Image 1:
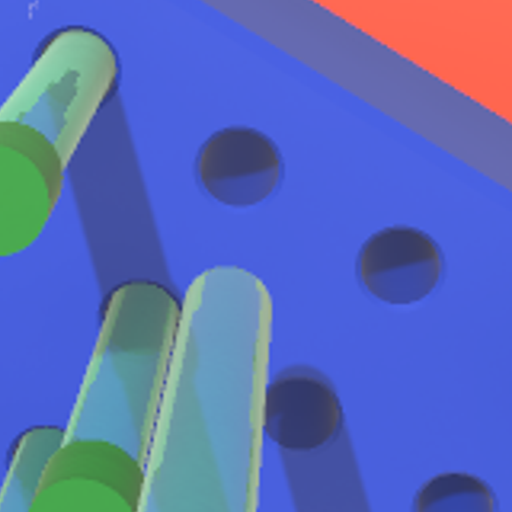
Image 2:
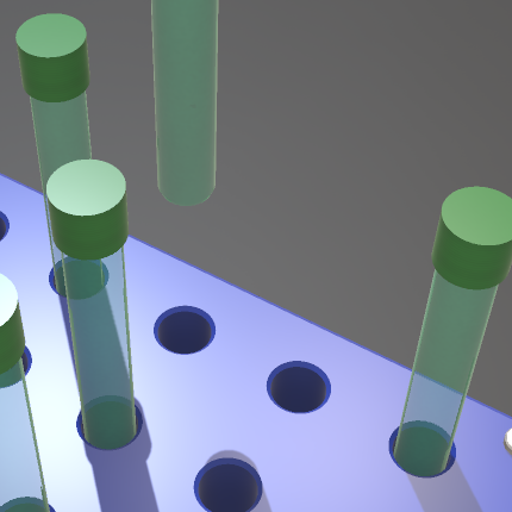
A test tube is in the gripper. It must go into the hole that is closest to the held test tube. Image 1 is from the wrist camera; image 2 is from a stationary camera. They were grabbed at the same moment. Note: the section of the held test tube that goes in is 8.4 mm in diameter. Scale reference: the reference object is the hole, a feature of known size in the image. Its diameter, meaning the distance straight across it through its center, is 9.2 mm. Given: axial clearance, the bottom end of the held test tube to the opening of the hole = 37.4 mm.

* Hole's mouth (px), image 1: (239, 170)
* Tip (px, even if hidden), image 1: (228, 305)
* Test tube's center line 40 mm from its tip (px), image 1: (200, 492)
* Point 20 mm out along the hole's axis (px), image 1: (230, 220)
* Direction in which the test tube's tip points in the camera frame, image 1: [0.09, -0.22, 0.97]
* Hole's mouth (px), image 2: (184, 329)
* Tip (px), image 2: (186, 187)
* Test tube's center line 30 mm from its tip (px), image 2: (184, 19)
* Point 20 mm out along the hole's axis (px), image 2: (183, 251)
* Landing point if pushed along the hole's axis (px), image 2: (188, 344)
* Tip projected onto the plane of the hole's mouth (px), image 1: (244, 195)

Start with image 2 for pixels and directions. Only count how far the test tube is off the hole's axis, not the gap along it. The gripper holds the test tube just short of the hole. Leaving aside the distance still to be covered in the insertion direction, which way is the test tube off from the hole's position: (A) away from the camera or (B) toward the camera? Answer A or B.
B

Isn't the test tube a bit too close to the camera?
Yes

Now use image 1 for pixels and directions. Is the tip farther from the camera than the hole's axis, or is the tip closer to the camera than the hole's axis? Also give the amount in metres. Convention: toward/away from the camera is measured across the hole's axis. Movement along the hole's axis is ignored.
Farther, 0.0029 m
